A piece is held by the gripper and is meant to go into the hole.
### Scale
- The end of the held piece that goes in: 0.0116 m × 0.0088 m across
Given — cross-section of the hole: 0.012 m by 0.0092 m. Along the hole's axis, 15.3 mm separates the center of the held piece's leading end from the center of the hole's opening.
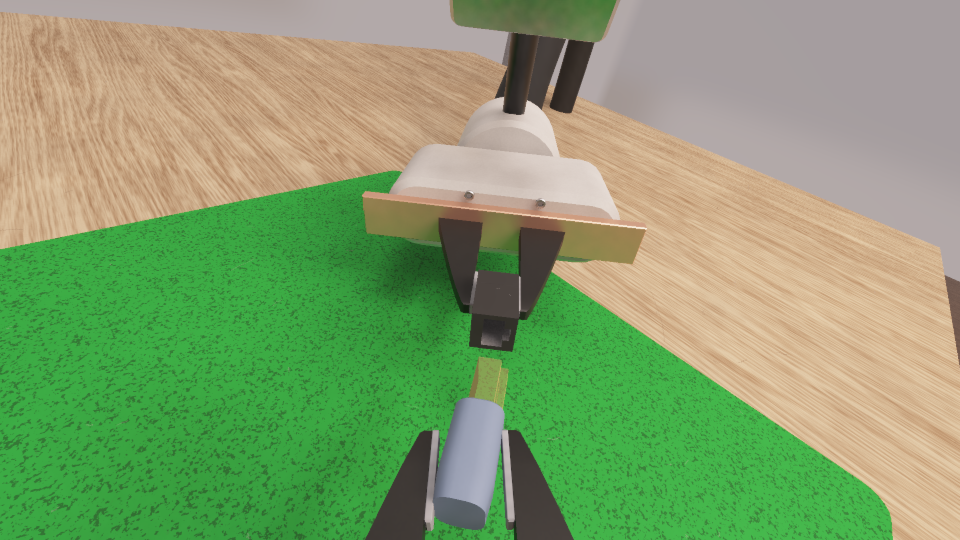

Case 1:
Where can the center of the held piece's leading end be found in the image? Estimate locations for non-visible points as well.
(489, 370)
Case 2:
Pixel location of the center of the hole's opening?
(492, 333)
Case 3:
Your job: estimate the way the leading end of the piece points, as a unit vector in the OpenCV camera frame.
[0.19, -0.57, 0.80]
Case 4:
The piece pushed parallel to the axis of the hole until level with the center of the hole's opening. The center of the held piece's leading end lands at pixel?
(492, 333)
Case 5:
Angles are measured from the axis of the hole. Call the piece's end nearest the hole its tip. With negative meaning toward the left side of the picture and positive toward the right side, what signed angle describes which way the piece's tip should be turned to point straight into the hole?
-6°
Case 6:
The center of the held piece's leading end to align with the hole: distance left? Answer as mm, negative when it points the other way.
0.0
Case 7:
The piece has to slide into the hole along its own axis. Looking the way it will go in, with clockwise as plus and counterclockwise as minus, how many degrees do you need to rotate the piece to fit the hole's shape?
+4°
